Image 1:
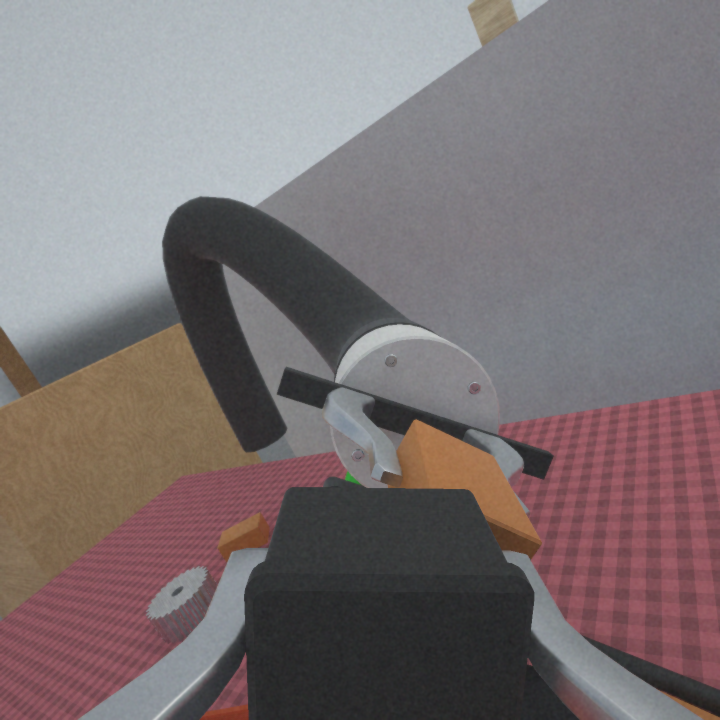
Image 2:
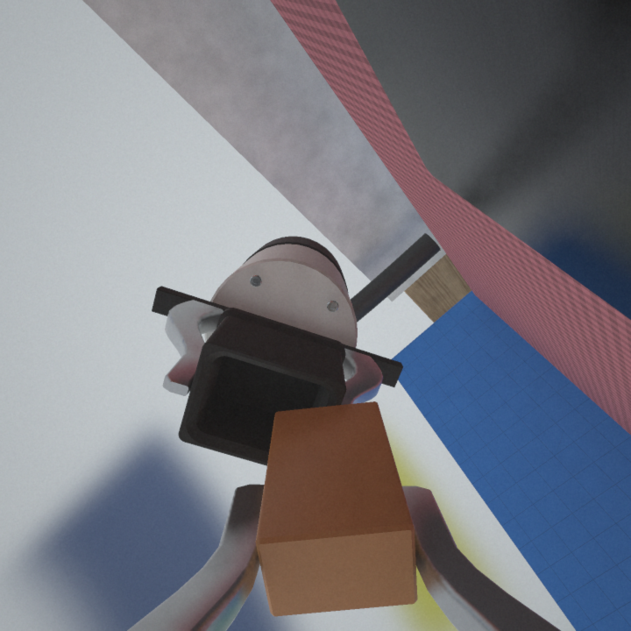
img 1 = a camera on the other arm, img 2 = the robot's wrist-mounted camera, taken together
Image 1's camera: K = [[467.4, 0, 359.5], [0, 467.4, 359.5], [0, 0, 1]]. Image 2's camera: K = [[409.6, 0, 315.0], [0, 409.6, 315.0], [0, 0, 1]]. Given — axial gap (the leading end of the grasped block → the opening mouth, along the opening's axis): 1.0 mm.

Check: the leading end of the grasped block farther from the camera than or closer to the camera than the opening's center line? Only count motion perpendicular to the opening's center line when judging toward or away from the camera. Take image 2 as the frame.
farther
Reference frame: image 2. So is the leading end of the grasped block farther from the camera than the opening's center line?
yes
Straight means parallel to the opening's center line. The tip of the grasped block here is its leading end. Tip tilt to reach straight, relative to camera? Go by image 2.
3.2° away from the camera.
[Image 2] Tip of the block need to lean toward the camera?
No
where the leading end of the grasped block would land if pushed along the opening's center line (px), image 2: (329, 433)
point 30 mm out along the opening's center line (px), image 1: (372, 484)
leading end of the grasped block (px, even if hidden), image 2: (329, 435)
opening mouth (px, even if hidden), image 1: (377, 553)
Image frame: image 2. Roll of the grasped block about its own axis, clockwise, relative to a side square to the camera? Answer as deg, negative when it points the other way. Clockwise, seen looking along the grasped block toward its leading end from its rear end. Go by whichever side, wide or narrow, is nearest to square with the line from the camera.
-2.4
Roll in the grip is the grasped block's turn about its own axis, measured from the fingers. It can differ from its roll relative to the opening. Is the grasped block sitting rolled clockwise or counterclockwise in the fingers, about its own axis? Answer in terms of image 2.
counterclockwise
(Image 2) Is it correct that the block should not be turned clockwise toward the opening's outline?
No
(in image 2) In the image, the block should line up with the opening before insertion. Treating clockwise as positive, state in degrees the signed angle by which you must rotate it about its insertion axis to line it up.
+25.1°
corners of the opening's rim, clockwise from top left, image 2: (213, 355), (332, 392), (304, 466), (190, 433)
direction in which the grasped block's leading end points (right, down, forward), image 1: [-0.02, 0.26, -0.97]
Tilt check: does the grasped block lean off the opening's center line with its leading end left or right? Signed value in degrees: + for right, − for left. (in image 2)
-1.1
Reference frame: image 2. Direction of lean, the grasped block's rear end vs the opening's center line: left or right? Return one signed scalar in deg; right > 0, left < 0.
1.1
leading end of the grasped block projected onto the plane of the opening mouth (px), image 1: (468, 555)
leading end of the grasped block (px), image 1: (467, 552)
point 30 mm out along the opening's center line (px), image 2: (239, 492)
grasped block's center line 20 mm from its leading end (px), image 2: (333, 491)
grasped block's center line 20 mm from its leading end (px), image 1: (451, 499)
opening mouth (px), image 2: (260, 413)
